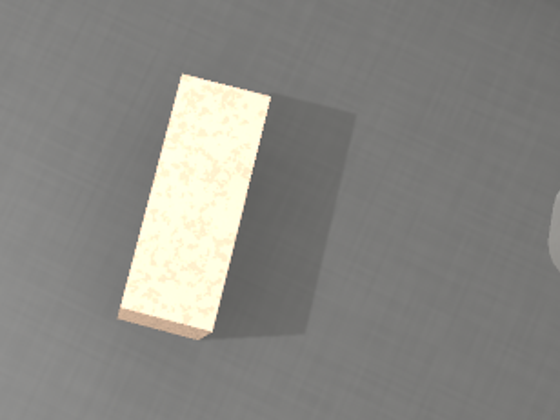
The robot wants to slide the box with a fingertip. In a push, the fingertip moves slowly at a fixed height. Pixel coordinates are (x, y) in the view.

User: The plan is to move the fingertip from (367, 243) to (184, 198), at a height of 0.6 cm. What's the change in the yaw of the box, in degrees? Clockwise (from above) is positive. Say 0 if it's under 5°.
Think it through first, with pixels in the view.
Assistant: In the view, it goes mostly left.
The center of mass is at (190, 212). Projected to the push's height, it's at (186, 220).
The push's line passes above the center of mass.
Pushing left, above the center of mass, turns it counterclockwise.
Answer: -32
